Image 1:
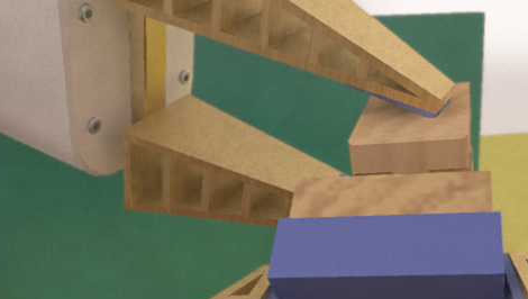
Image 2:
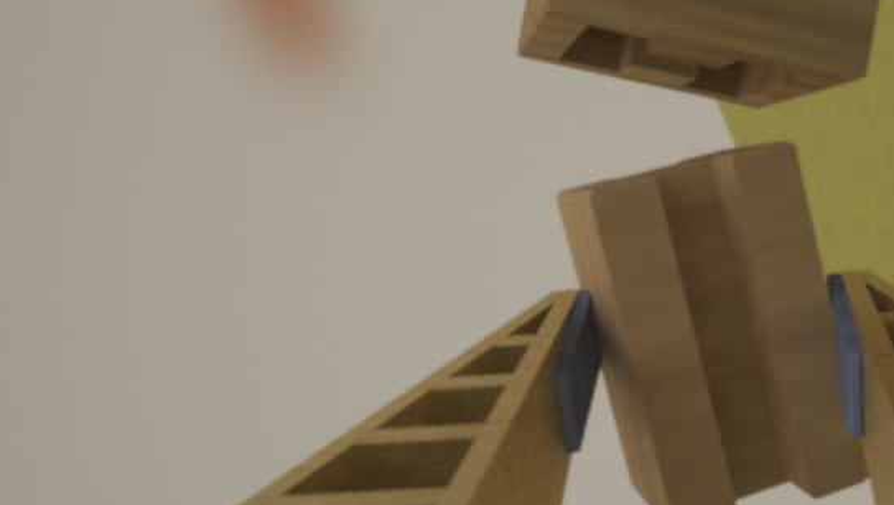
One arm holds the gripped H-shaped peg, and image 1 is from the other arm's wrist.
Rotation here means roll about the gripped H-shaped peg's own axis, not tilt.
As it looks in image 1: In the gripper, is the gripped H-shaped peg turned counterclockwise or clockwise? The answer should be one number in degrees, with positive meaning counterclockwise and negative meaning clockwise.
20
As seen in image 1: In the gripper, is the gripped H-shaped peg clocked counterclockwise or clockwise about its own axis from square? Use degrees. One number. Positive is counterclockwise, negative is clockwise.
20
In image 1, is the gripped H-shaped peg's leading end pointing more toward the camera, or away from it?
Toward
